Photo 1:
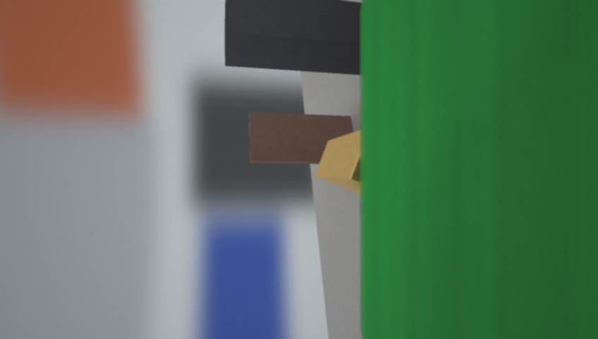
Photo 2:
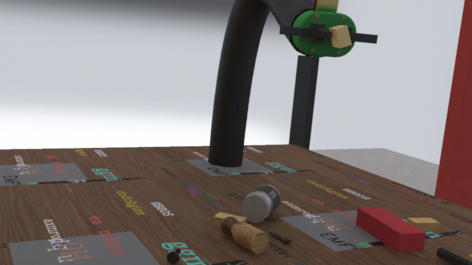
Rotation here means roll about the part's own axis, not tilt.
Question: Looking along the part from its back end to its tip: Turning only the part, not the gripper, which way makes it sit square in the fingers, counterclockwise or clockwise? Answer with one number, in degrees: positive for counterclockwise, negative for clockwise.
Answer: 22

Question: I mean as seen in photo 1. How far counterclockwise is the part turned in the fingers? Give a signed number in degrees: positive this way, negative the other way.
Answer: -22
